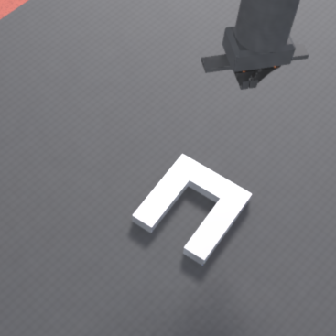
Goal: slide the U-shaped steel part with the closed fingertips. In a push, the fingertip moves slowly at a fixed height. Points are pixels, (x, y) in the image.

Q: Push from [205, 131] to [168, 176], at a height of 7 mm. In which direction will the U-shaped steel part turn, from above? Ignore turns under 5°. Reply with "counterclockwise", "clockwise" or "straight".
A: counterclockwise

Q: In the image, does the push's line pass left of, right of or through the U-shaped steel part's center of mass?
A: Left of it

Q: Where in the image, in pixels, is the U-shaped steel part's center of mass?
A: [195, 203]
